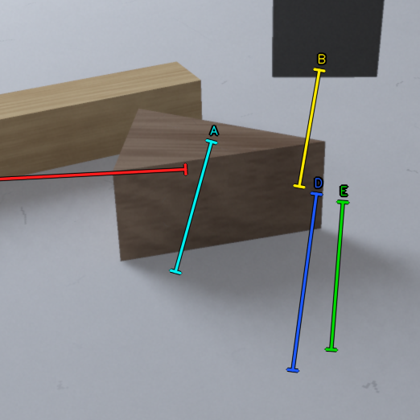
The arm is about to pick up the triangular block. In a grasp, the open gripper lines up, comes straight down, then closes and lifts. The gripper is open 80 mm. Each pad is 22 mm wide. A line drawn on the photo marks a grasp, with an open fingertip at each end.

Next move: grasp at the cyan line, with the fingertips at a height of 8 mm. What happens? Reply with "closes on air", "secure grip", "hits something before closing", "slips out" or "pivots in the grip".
secure grip
